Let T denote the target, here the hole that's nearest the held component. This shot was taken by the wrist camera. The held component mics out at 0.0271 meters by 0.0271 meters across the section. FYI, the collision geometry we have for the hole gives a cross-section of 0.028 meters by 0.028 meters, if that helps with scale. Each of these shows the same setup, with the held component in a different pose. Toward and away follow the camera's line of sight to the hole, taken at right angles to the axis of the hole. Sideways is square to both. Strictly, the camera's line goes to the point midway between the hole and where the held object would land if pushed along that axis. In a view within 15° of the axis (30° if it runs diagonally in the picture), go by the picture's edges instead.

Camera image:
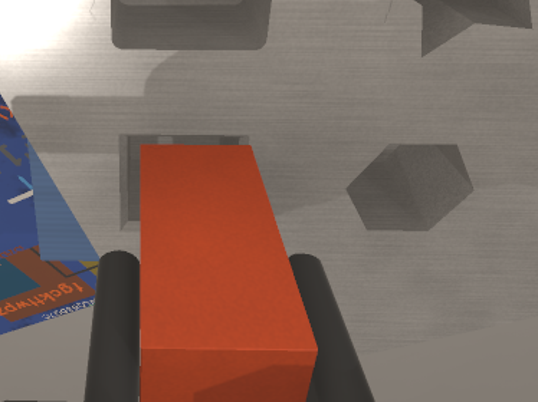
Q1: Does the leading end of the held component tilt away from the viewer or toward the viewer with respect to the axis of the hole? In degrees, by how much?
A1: 0 deg
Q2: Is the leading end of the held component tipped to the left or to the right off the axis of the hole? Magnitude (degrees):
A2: 1 deg left
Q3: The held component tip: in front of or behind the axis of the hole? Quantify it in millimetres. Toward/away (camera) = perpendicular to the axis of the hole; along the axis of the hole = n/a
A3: 0.5 mm behind
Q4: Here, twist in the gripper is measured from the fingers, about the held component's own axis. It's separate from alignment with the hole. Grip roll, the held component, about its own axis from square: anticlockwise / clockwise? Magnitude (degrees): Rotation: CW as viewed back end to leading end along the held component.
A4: 0 deg

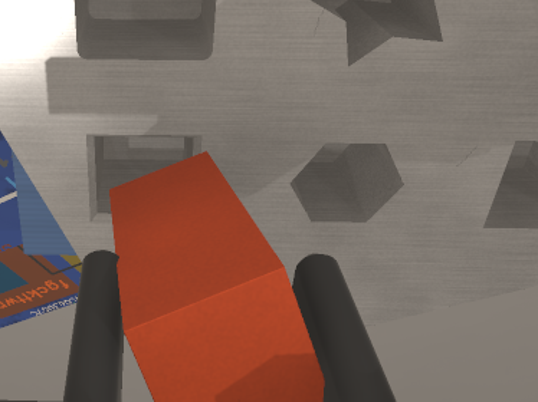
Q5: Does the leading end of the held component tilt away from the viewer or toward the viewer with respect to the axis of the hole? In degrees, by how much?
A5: 15 deg away
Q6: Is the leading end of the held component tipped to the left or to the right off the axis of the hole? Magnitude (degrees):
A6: 7 deg left
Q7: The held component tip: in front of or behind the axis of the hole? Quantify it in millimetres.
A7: 0.2 mm in front
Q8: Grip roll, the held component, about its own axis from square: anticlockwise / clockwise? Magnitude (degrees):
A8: 21 deg anticlockwise

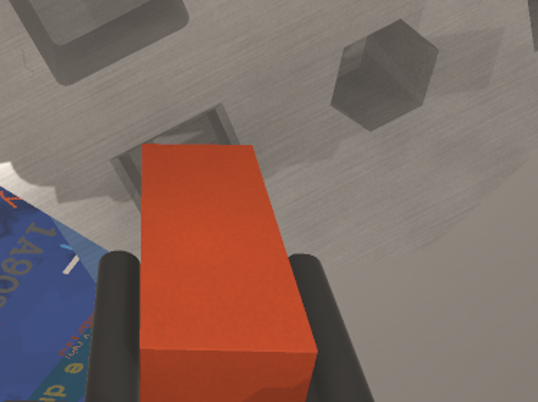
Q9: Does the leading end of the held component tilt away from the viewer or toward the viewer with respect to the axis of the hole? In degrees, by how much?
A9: 0 deg
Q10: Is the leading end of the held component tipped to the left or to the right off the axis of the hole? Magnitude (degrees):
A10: 13 deg right
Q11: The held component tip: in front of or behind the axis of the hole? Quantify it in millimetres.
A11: 0.4 mm behind
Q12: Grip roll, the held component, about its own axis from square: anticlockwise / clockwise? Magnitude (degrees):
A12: 0 deg

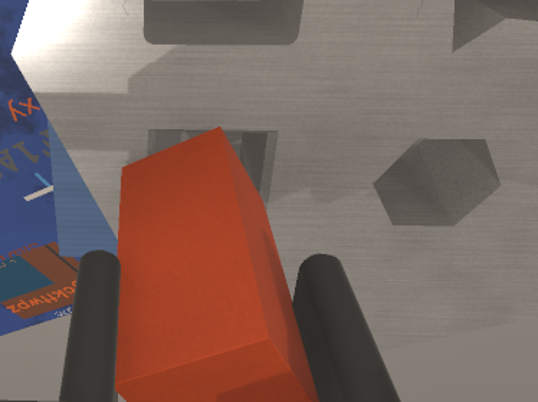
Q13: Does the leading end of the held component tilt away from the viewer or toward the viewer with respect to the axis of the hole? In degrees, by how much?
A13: 2 deg toward
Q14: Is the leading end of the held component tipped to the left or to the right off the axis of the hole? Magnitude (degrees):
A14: 0 deg
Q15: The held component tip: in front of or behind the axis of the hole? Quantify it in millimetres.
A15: 1.0 mm in front
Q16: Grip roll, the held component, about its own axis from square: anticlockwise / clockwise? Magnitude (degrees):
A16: 29 deg anticlockwise

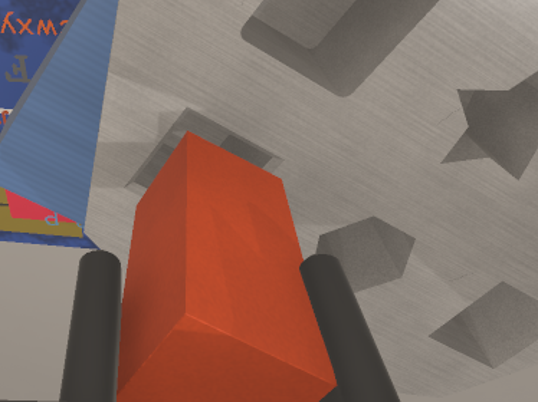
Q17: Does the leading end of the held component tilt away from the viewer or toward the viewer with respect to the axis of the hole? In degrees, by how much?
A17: 4 deg away
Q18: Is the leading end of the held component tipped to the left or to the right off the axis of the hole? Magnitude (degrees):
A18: 4 deg right
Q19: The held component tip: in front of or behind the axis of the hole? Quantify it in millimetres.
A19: 2.3 mm in front
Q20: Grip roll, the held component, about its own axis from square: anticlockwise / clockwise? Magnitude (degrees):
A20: 28 deg clockwise

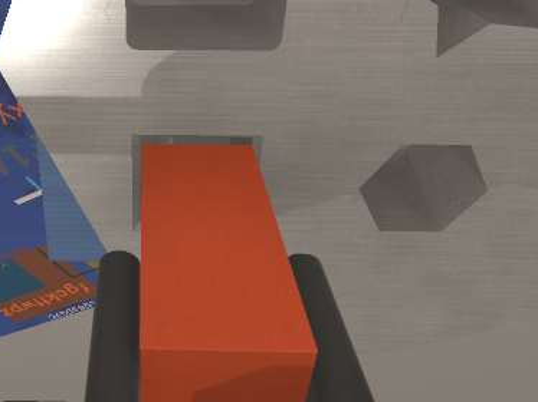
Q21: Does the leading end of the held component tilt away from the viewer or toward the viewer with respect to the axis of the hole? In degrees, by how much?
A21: 0 deg
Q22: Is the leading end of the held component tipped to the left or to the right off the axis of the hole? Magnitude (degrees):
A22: 0 deg
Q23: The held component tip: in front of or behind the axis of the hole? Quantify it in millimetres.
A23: 0.0 mm
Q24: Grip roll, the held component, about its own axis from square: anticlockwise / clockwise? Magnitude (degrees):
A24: 0 deg
